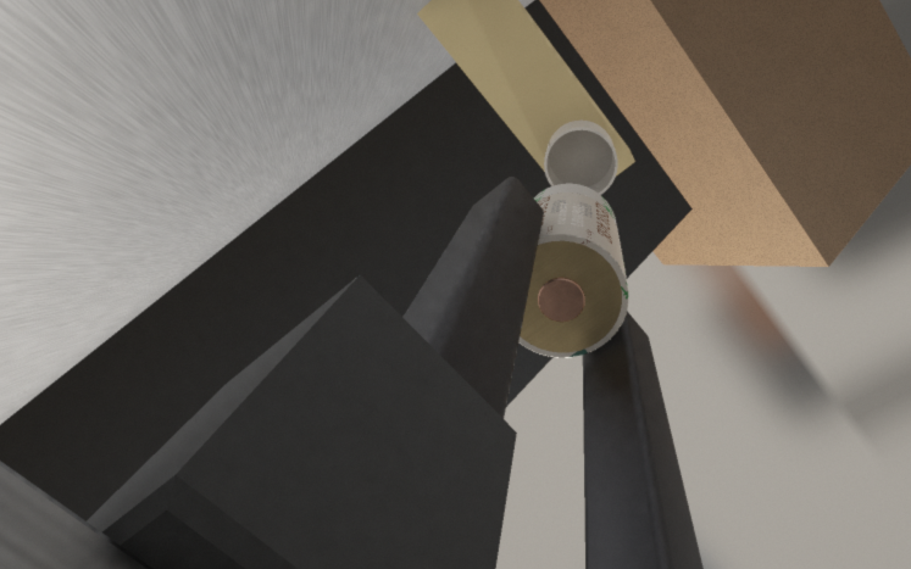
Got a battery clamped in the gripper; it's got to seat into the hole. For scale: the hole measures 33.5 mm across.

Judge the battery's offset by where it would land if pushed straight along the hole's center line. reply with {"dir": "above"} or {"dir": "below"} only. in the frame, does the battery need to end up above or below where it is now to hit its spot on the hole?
{"dir": "above"}

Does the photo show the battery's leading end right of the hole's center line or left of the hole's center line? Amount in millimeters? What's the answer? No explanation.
Left, 4 mm

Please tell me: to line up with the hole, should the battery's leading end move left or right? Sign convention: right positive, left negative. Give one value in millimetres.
+4

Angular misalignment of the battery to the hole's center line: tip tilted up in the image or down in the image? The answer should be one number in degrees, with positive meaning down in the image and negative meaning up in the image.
+2

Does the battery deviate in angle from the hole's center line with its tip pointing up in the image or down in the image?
Down

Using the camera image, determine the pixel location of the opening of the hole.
(580, 164)

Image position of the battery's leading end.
(569, 230)

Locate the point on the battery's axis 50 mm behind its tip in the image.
(563, 282)

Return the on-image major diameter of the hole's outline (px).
68 px

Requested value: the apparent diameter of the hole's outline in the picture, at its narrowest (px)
67 px

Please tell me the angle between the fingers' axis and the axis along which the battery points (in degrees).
2°

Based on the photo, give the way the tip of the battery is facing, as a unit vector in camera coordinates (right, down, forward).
[0.04, -0.34, 0.94]

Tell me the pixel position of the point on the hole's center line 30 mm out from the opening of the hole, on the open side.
(581, 178)

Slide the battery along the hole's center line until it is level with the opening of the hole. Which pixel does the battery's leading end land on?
(571, 173)
